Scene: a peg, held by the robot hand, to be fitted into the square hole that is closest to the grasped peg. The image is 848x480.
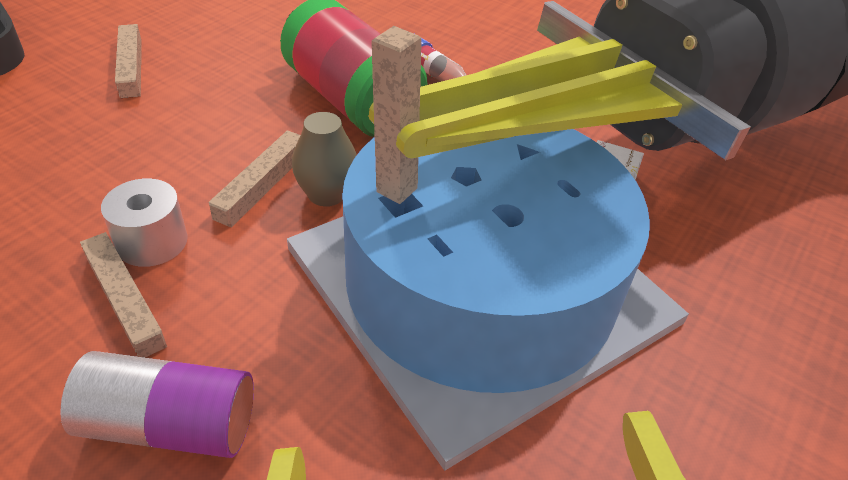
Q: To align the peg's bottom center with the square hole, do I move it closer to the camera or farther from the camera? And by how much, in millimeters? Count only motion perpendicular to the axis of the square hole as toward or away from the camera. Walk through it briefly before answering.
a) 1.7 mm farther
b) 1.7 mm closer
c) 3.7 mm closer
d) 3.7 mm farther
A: Bottom at (397, 191), square hole at (400, 202)
Gap along the axis ≈ 3.2 mm
Pushed straight in, it lands at (396, 198)
Its miss has a component of 3.4 px farther from the camera
Scale that way ≈ 1.98 px/mm
Offset = 3.4 / 1.98 = 1.7 mm
=> b
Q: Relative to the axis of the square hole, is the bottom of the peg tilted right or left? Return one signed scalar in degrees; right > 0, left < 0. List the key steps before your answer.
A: Bottom at (397, 191)
50 mm back along its center line: (396, 62)
If it were straight, that would be at (401, 60)
The difference has a component of 5.1 px left
At about 3.51 px/mm, that's 5.1 / 3.51 = 1.5 mm
Its upper end leans asin(1.5 / 50) = 2° that way, so its bottom points right
=> 2
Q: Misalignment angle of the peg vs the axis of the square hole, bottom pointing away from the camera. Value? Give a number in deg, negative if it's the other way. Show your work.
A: If it were straight, the peg would be seen about 48° from end-on
It's seen about 47° from end-on
Its upper end leans 48 - 47 = 1° closer to the camera, so its bottom points farther from the camera
=> 1
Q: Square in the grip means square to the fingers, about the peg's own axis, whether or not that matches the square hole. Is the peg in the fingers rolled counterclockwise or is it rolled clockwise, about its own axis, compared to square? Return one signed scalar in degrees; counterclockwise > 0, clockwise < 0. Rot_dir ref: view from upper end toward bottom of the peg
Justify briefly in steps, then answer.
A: Across its bottom, its midline runs from (387, 186) to (407, 196)
Square in the fingers, that would run from (390, 184) to (403, 198)
So it's rolled about 21° counterclockwise
=> 21
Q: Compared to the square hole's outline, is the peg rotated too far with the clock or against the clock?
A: against
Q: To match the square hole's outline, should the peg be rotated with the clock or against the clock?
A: with
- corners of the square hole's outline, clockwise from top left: (377, 198), (405, 187), (423, 206), (395, 217)
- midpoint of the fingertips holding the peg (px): (386, 129)
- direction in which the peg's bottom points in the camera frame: [-0.03, 0.69, 0.72]
